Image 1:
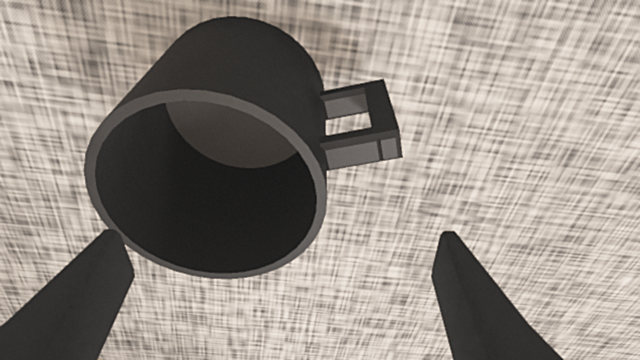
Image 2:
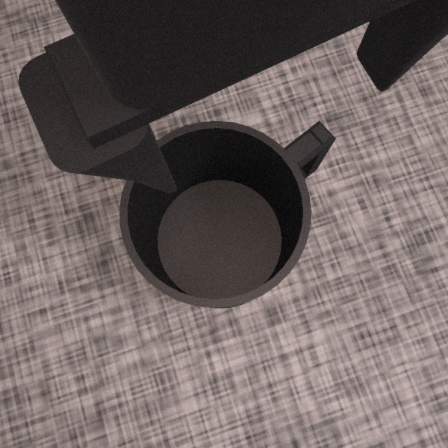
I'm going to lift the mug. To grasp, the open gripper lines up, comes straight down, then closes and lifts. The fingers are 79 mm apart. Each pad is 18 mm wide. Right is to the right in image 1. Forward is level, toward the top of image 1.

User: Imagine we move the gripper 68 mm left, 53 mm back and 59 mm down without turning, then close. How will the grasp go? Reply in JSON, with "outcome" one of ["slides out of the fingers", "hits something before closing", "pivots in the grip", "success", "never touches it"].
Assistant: {"outcome": "hits something before closing"}

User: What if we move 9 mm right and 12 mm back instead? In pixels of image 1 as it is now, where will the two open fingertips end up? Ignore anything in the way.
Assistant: (173, 283) and (461, 284)

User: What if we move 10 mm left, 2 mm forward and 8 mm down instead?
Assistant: (98, 226) and (391, 228)

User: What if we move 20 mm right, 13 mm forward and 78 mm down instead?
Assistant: (245, 83) and (448, 84)

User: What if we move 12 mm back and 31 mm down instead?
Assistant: (173, 209) and (408, 210)

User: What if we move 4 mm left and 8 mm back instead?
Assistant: (119, 274) and (413, 275)

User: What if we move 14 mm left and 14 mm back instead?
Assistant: (91, 287) and (376, 288)
